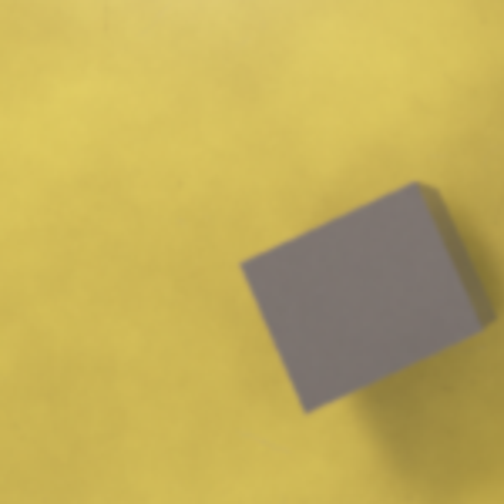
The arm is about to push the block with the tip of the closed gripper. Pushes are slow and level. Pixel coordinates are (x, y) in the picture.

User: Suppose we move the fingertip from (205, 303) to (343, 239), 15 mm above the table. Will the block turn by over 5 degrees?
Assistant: Yes.
